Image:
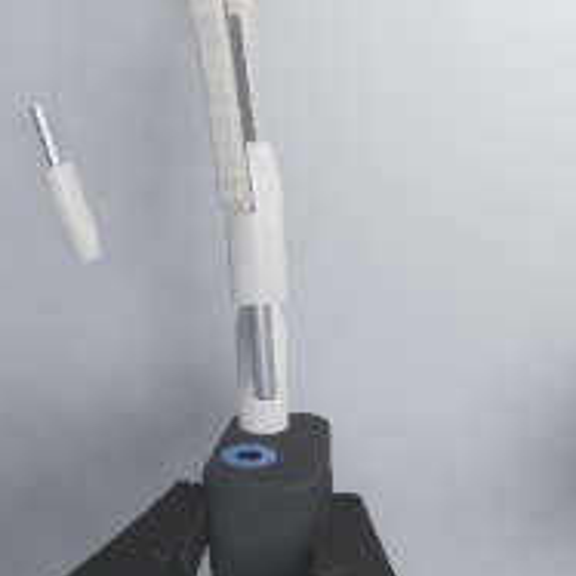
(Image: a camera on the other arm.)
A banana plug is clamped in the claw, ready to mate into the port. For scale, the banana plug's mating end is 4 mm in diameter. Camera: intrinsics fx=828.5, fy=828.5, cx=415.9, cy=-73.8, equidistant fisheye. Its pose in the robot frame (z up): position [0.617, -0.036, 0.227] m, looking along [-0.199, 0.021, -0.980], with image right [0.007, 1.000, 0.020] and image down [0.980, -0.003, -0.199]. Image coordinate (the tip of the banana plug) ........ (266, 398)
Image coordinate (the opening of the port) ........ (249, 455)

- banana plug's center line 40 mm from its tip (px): (252, 173)
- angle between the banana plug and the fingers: 8°
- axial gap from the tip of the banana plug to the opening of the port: 11.6 mm
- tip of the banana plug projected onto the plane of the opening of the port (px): (268, 456)

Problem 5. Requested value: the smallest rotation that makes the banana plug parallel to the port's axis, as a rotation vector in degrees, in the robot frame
[0, 3, -3]

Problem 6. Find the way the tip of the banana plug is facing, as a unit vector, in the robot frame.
[1.00, 0.05, 0.05]

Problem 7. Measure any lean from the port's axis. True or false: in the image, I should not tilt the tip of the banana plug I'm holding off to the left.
False

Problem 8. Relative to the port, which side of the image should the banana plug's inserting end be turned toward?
Left

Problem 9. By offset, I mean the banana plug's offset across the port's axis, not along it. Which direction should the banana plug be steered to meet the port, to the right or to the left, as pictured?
It should be steered to the left.

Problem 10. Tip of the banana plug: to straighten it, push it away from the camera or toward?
Away

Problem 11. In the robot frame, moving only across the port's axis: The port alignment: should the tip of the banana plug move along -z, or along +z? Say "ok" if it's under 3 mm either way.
ok
